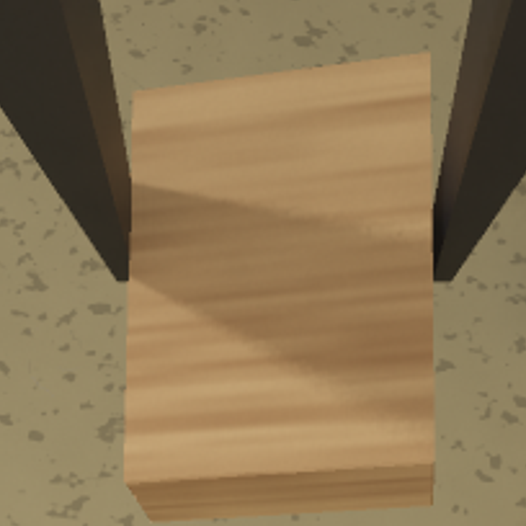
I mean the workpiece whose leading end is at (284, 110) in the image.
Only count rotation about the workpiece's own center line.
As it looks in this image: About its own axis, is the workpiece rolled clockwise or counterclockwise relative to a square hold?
Counterclockwise
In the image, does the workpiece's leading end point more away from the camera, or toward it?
Away
